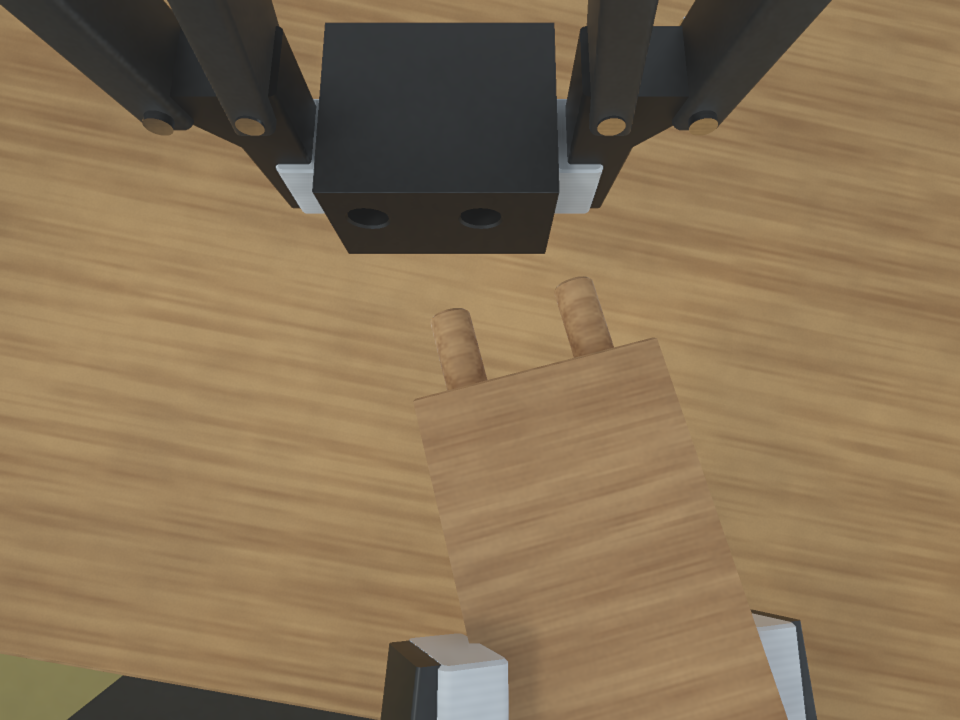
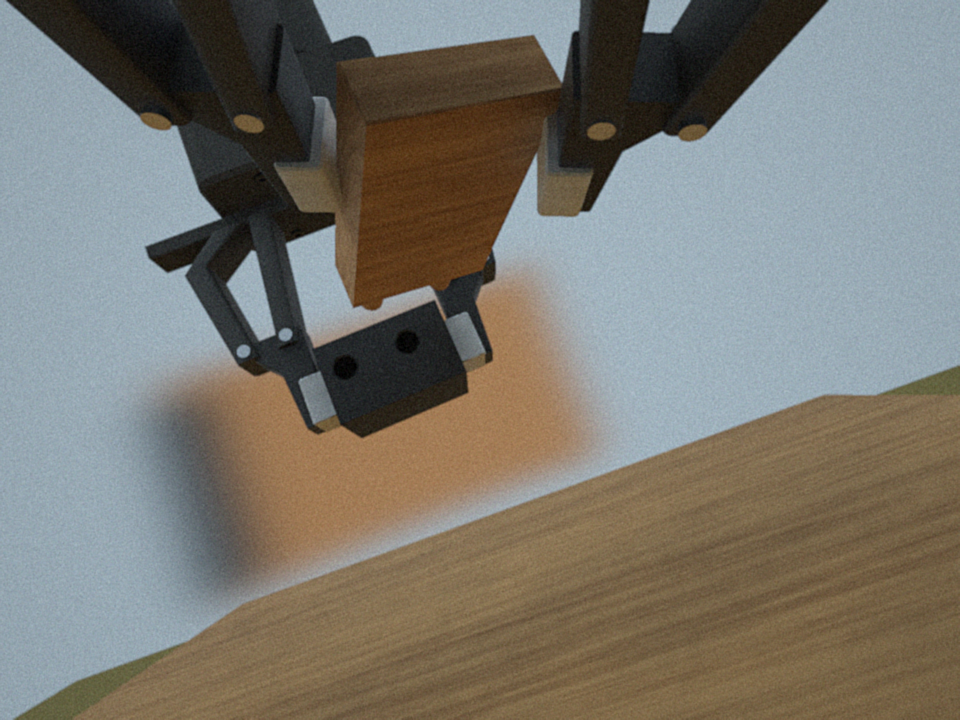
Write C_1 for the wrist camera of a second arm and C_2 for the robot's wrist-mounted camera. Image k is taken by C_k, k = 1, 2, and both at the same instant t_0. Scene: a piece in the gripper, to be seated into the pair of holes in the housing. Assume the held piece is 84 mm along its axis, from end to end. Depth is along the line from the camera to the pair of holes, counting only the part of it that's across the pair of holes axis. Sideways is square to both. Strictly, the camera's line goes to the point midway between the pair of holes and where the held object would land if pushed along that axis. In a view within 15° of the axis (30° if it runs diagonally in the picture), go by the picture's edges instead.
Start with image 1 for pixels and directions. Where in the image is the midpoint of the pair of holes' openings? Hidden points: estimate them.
x=424, y=218
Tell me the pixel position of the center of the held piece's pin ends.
x=511, y=298
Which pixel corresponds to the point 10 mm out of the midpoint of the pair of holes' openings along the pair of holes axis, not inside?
x=423, y=266
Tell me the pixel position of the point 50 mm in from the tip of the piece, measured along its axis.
x=596, y=598
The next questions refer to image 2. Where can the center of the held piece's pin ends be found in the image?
x=405, y=291
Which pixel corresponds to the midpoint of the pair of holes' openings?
x=376, y=354
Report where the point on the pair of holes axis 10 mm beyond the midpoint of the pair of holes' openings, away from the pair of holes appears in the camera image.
x=371, y=346
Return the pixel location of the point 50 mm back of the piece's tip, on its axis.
x=429, y=191
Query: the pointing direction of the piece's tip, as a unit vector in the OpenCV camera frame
[-0.24, 0.36, 0.90]
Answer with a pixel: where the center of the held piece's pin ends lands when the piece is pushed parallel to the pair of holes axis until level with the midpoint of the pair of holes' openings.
x=412, y=312
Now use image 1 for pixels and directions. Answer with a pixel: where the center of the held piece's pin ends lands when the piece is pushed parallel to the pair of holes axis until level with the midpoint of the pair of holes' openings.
x=510, y=196
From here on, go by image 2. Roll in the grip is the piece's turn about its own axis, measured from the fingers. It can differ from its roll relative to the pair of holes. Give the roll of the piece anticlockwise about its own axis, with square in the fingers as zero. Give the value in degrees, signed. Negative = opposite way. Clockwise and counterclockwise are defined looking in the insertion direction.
+26
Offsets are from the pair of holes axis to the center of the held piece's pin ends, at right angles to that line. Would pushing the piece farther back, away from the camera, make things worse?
Yes
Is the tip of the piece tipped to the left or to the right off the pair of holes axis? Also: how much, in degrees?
Left, 15°
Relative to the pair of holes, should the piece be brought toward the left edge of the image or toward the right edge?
It should be brought toward the left edge.
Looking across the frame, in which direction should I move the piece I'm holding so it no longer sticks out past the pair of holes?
To the left.
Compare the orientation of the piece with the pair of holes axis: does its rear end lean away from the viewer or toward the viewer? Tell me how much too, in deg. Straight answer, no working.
0°
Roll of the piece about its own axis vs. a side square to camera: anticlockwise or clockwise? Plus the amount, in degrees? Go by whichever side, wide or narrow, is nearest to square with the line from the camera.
Anticlockwise, 34°
